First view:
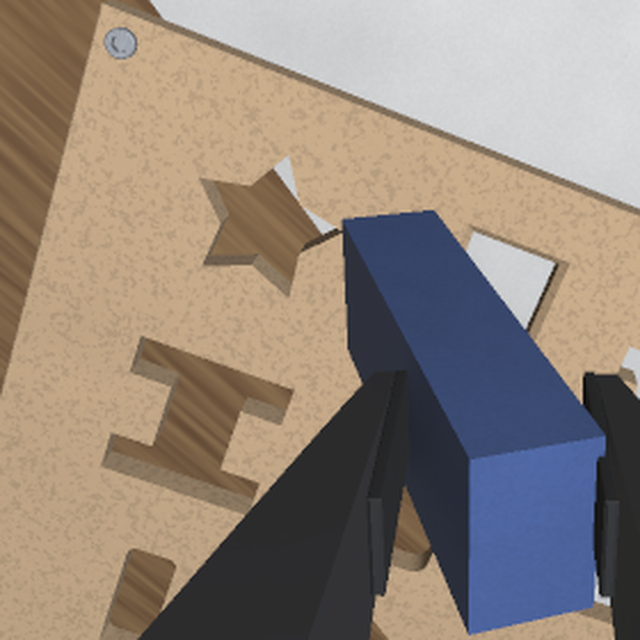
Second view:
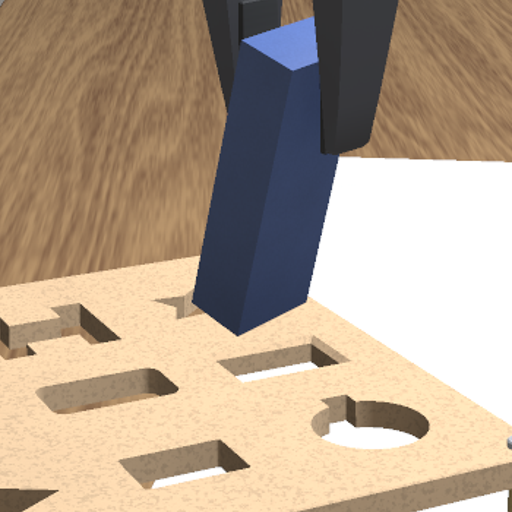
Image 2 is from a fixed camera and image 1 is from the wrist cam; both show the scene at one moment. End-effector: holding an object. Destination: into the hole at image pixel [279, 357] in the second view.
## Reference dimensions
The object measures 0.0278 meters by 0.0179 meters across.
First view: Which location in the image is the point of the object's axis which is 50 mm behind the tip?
(464, 411)
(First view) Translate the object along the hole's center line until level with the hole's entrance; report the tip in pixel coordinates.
(394, 267)
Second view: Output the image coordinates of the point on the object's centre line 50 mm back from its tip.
(281, 148)
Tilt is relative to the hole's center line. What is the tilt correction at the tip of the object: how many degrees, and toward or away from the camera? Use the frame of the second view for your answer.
16.4° toward the camera
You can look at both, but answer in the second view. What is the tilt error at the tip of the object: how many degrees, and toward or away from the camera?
16.4° away from the camera
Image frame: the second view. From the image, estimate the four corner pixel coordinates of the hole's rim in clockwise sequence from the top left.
(215, 355), (310, 337), (343, 360), (245, 379)
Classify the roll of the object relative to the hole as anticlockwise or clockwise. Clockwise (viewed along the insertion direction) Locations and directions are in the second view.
Anticlockwise
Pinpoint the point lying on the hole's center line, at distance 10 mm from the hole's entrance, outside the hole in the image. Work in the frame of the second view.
(278, 321)
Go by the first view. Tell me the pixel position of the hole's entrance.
(490, 312)
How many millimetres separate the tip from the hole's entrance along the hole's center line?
8.2 mm
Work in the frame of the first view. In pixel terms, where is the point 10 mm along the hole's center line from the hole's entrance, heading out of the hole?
(489, 331)
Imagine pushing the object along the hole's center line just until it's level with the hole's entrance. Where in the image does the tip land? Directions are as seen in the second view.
(249, 330)
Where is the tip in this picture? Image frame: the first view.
(390, 280)
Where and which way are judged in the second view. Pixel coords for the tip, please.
(249, 302)
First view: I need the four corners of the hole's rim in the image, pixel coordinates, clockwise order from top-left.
(473, 234), (559, 267), (506, 385), (423, 355)
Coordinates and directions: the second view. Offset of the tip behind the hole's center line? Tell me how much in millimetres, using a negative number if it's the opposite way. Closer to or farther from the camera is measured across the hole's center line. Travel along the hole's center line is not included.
+20.2
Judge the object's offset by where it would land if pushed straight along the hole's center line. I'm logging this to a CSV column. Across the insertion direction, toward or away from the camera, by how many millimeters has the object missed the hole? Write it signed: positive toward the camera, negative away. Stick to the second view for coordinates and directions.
-20.2
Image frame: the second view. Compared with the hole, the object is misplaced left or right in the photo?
Left
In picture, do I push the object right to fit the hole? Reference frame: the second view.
Yes
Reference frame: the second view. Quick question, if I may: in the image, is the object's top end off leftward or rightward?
It is off 10.5° rightward.
